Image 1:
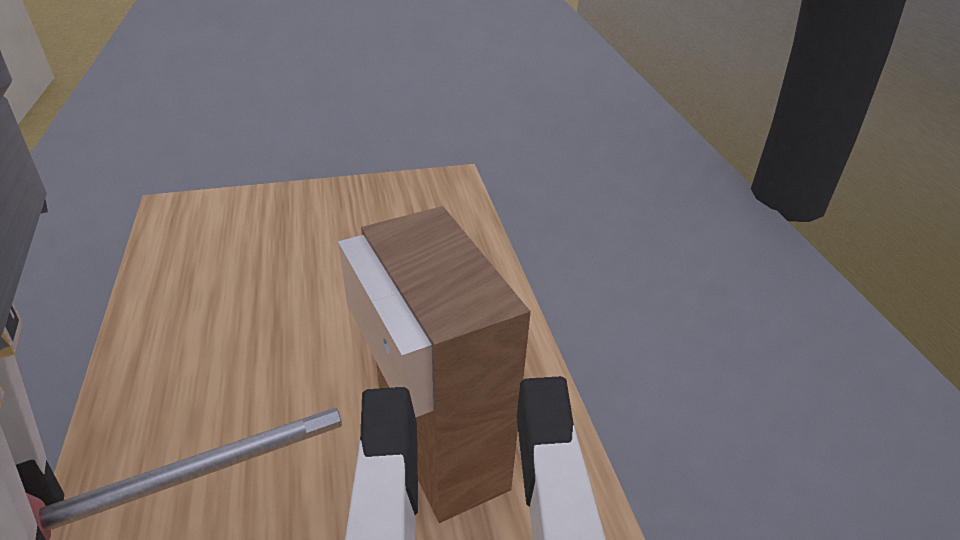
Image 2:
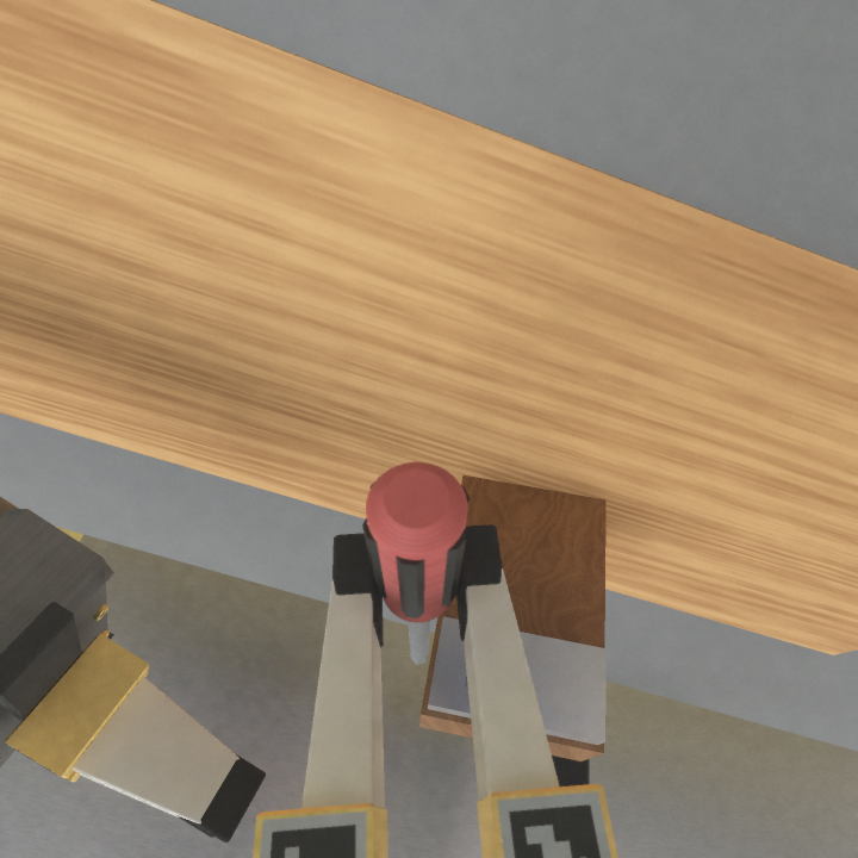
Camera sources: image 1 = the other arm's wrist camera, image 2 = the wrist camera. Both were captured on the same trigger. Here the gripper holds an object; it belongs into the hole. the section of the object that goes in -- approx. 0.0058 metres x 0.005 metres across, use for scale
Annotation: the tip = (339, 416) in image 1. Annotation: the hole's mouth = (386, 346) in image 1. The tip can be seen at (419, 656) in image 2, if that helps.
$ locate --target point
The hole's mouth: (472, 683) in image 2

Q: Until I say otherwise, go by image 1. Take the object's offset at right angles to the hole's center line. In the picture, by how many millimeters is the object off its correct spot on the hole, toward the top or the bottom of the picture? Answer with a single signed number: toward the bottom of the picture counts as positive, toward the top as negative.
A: +15.3 mm
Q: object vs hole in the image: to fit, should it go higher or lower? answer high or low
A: high
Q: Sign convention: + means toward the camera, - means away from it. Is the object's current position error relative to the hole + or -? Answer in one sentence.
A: The error is +.
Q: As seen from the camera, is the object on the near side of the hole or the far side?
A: near
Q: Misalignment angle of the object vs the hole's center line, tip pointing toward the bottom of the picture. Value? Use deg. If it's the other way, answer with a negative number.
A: 1.1
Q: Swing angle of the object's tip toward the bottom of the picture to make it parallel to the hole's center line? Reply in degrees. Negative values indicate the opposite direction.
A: -1.1
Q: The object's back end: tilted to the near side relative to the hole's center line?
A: Yes
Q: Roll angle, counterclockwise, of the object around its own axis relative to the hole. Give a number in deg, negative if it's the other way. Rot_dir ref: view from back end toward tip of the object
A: -3.8
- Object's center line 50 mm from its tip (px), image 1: (148, 483)
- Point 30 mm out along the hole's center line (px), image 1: (293, 377)
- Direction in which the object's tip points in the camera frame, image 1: [0.88, -0.25, 0.40]
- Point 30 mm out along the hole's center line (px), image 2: (481, 663)
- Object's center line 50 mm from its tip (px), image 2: (418, 616)
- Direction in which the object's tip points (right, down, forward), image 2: [-0.01, 0.54, 0.84]
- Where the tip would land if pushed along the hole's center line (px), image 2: (418, 670)
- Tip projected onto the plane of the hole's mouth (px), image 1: (410, 390)
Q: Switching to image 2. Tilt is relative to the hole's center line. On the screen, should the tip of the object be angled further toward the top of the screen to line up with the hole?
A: No
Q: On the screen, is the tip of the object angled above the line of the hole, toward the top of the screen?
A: Yes
